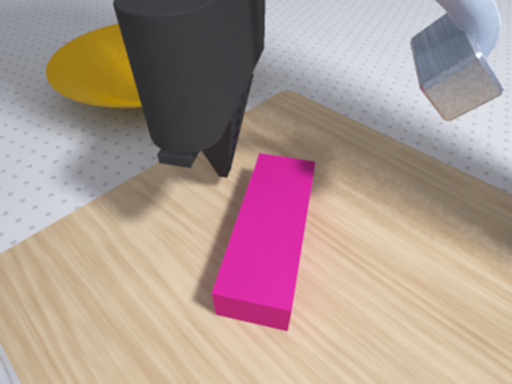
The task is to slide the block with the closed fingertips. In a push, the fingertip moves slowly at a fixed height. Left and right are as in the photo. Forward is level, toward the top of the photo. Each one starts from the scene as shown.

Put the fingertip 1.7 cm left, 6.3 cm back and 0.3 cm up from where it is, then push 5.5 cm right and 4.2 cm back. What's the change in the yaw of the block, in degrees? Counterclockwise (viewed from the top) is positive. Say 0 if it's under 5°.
34

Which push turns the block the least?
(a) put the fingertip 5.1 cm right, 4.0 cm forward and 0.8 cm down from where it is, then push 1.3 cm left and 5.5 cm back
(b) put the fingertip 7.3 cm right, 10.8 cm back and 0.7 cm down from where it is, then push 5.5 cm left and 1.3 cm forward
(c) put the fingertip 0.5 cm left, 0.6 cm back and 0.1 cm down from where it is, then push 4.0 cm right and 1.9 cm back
(a)

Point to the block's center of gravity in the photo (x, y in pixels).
[271, 229]

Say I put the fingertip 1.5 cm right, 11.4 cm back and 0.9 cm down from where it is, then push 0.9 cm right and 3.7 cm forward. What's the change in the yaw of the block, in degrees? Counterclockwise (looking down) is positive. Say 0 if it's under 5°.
0

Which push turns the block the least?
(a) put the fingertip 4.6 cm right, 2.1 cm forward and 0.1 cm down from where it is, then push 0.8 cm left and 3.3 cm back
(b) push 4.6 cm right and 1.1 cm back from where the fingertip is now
(a)

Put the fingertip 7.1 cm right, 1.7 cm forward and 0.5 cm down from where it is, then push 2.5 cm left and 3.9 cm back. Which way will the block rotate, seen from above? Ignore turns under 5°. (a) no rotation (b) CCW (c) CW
a

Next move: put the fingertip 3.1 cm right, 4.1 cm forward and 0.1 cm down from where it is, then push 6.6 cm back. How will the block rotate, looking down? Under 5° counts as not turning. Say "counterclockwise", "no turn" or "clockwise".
no turn

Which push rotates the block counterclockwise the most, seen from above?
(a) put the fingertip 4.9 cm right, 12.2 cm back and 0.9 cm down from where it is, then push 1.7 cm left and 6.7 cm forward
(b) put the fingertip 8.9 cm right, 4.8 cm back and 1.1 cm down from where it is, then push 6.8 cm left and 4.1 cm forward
(b)

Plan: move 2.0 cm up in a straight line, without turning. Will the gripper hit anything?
No.

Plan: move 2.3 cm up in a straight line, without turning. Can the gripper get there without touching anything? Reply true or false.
true

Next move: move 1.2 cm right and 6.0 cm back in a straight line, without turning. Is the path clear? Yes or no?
No
